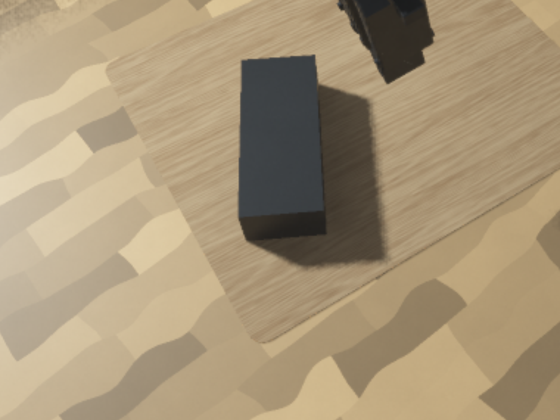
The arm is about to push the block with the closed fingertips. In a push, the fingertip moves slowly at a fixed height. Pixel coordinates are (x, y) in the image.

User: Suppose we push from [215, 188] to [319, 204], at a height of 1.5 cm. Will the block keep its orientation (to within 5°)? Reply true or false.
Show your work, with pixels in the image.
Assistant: In the image, it goes mostly right.
The center of mass is at [282, 143].
The push's line passes below the center of mass.
Pushing right, below the center of mass, turns it counterclockwise.
Answer: false
